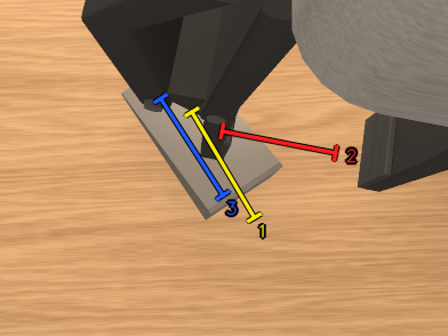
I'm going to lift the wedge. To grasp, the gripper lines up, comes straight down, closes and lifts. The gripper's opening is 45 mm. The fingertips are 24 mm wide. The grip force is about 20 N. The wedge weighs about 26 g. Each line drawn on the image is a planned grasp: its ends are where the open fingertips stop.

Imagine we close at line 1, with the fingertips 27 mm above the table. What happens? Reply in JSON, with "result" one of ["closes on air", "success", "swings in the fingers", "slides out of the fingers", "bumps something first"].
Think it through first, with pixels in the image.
Open fingertips: (191, 112) and (254, 217)
Way in: clear.
Between the pads: nothing. They close 3 mm short of it.
Answer: {"result": "closes on air"}
